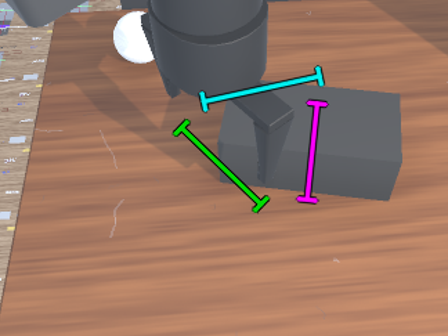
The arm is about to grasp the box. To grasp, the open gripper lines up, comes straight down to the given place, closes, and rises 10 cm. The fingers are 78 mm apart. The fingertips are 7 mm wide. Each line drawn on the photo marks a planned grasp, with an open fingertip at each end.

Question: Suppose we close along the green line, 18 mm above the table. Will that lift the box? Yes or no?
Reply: No
